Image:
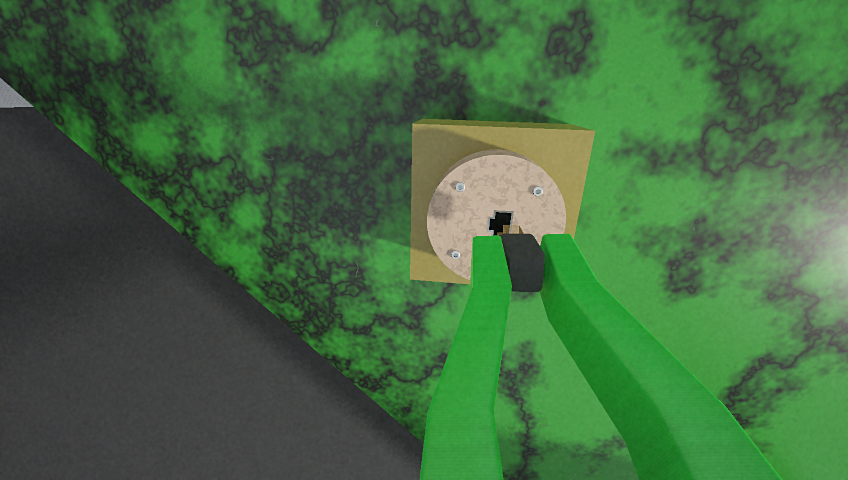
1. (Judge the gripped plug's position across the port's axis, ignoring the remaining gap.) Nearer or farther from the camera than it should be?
farther
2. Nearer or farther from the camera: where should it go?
nearer
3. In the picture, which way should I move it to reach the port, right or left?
left
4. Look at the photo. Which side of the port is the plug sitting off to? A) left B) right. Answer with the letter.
B
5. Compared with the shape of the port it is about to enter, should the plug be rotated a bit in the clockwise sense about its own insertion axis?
Yes
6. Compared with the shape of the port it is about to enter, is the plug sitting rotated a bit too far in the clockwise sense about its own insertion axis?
No
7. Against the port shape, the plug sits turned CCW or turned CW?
CCW
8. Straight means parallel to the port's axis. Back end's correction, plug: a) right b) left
b
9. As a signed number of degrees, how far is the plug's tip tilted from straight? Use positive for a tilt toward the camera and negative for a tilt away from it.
-3°
